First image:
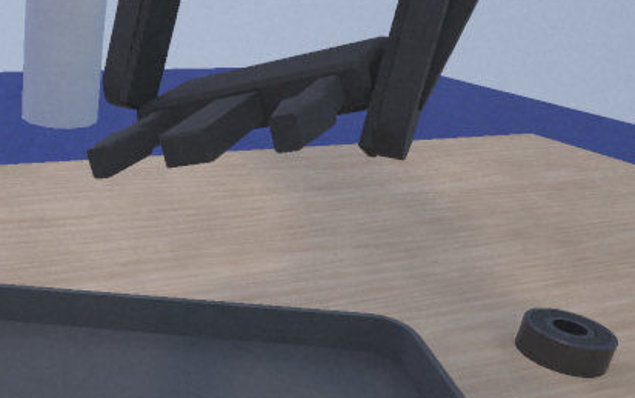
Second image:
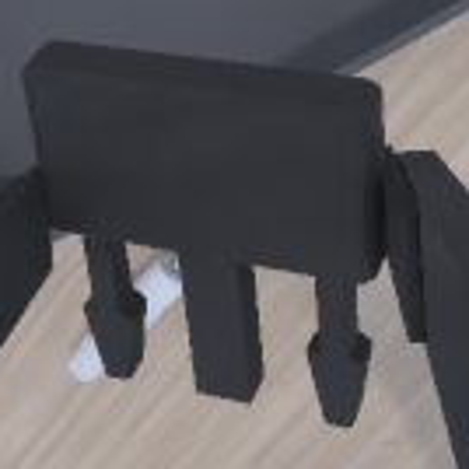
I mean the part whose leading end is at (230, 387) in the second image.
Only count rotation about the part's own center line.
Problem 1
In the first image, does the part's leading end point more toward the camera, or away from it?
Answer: toward
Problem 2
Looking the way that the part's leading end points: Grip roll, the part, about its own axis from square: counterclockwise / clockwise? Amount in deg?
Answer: clockwise, 20°
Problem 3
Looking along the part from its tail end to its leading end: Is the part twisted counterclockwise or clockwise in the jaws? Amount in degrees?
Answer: clockwise, 20°
